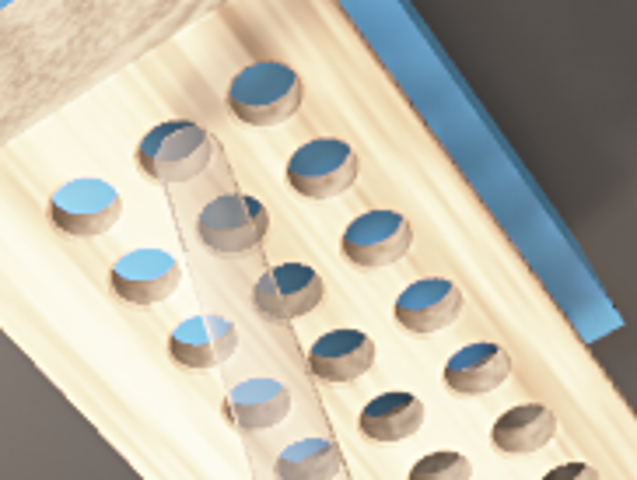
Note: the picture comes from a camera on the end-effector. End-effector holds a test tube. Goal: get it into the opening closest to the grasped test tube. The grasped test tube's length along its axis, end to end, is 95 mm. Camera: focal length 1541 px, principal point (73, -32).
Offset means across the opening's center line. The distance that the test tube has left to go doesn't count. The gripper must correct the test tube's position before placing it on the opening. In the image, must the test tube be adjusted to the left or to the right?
To the left

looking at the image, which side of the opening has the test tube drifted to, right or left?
right

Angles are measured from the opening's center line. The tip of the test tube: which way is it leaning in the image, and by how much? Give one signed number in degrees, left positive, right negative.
4°

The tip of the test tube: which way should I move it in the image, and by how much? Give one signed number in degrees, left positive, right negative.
-4°

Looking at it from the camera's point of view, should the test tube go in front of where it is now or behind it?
behind

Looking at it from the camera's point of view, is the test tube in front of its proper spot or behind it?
front

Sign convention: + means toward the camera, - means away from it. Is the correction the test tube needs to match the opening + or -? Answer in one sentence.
The correction is -.
